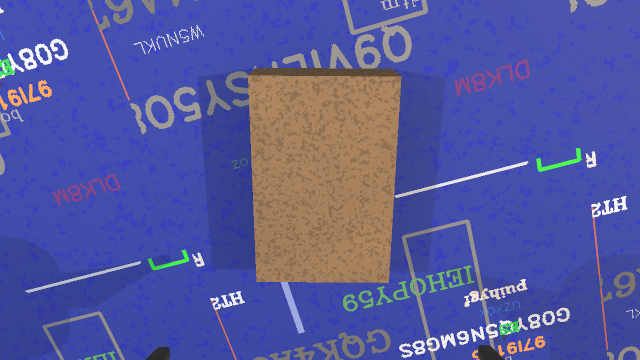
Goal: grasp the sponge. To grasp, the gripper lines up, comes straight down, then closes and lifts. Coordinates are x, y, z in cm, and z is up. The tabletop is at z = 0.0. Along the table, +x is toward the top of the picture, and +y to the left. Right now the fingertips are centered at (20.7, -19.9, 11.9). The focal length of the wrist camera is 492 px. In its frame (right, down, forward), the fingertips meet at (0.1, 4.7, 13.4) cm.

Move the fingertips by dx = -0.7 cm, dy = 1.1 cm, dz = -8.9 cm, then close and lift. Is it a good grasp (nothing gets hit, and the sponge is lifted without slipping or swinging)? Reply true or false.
false

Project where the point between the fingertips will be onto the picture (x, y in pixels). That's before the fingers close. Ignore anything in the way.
(298, 233)
